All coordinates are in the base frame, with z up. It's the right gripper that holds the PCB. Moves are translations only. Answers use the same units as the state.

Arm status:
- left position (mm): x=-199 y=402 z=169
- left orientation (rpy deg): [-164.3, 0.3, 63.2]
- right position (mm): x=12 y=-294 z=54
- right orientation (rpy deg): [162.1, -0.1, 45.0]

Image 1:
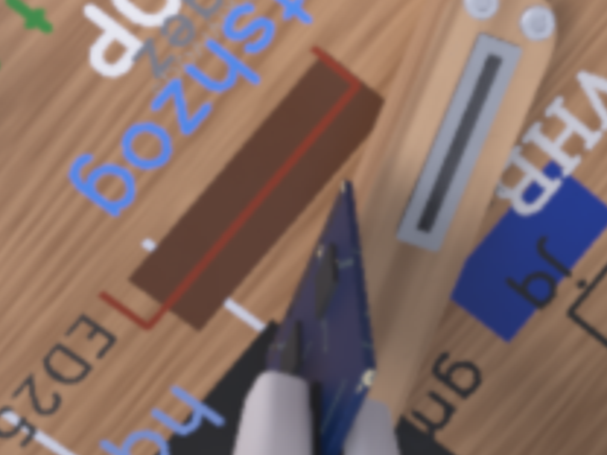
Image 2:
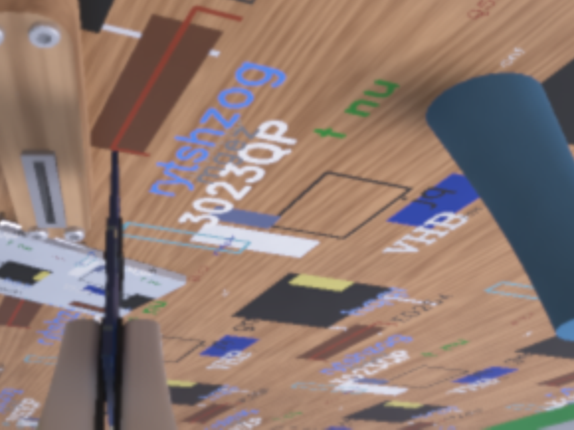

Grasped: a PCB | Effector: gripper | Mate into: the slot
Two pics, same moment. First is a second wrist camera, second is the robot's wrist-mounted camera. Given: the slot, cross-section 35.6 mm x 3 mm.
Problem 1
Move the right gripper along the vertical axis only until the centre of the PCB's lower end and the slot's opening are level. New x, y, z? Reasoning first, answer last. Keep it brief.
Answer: Now at x=12 y=-294 z=54
Move by x=0 y=0 z=-12
x: 12 + 0 = 12
y: -294 + 0 = -294
z: 54 - 12 = 42
Answer: x=12 y=-294 z=42
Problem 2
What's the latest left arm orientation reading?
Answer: [-164.3, 0.3, 63.2]
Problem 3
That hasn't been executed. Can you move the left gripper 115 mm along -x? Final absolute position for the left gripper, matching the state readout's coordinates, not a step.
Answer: x=-314 y=402 z=169
